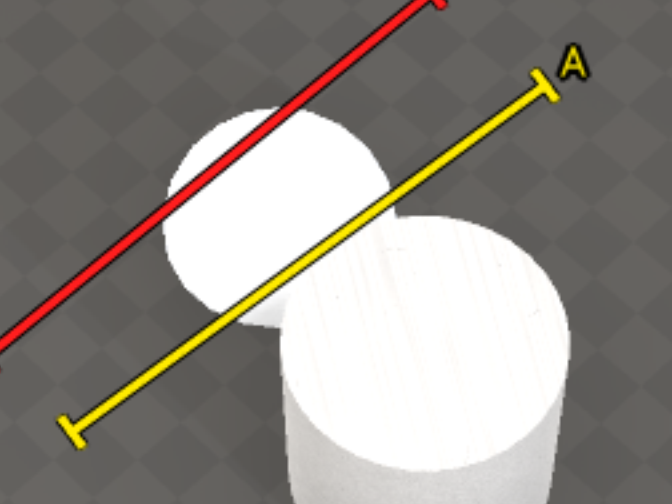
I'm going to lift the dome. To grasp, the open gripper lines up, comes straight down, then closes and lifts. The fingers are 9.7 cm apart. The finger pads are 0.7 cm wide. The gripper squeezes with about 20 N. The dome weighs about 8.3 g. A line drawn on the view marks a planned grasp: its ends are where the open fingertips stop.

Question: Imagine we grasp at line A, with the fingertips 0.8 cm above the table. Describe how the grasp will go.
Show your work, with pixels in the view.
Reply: Open fingertips: (71, 432) and (545, 85)
Way in: clear.
The fingers overlap it by 1.0 cm from their tips.
They meet a corner or a slope.
That's too steep for friction to hold.
Answer: It slips out of the fingers as they lift.
